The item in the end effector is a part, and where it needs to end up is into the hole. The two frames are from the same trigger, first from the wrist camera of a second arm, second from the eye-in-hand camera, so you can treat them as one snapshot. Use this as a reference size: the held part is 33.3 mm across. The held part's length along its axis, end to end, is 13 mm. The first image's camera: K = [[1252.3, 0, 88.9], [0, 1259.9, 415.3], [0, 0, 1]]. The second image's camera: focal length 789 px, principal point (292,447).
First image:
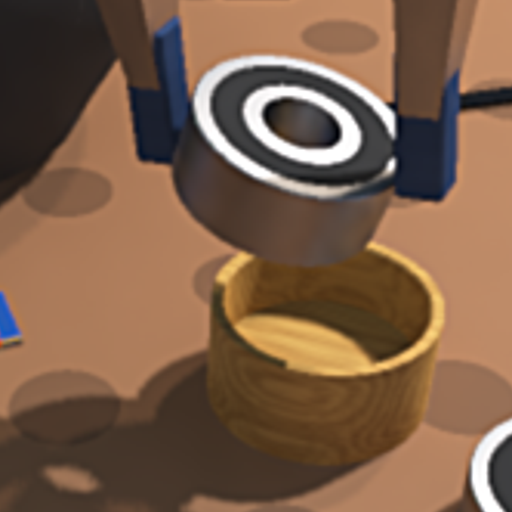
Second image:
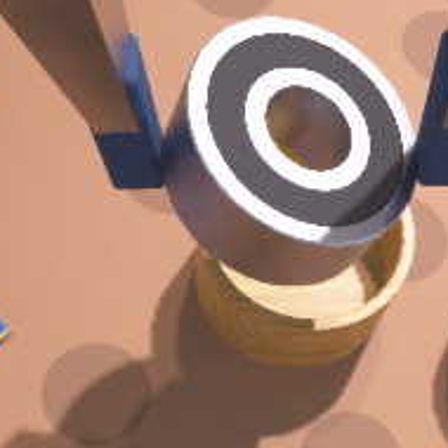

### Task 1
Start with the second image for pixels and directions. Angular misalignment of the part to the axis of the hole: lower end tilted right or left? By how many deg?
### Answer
left, 14°
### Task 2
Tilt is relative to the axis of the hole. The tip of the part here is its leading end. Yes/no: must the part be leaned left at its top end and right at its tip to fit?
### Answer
yes
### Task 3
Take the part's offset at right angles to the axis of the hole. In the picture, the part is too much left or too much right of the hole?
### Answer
Too much left
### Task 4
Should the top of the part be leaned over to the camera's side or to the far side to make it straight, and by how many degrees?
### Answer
To the camera's side, 4 degrees.
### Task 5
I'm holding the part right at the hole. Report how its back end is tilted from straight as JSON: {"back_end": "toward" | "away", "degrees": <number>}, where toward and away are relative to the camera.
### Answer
{"back_end": "away", "degrees": 4}
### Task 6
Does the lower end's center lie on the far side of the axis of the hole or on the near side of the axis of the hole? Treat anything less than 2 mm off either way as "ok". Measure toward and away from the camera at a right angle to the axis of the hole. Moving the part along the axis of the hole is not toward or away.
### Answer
near side
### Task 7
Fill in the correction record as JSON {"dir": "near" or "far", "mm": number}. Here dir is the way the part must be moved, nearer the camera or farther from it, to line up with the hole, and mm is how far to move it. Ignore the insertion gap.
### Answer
{"dir": "far", "mm": 7.2}
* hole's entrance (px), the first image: (326,300)
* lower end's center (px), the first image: (275,190)
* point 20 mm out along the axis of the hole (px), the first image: (339,197)
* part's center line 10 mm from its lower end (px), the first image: (296,138)
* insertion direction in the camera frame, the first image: [0.03, 0.74, 0.67]
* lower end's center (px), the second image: (273,180)
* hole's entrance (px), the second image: (307,227)
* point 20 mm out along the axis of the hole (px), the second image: (328,159)
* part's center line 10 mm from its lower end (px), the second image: (300,140)
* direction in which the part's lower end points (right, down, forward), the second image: [-0.39, 0.23, 0.89]
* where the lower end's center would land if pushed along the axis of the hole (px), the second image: (259,252)
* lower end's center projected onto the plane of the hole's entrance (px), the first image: (266,302)
